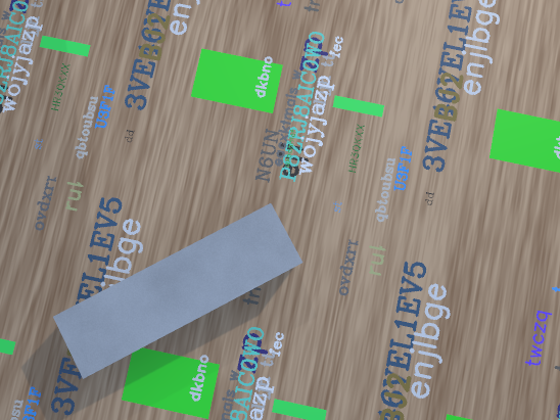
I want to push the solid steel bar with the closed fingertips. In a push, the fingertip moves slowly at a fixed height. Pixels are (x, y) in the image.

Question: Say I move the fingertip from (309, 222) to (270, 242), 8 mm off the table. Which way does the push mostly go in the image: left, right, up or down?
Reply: left

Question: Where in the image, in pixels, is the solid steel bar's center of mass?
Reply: (181, 288)

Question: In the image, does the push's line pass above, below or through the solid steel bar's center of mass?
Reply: Through it

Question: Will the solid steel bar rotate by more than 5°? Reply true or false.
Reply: false
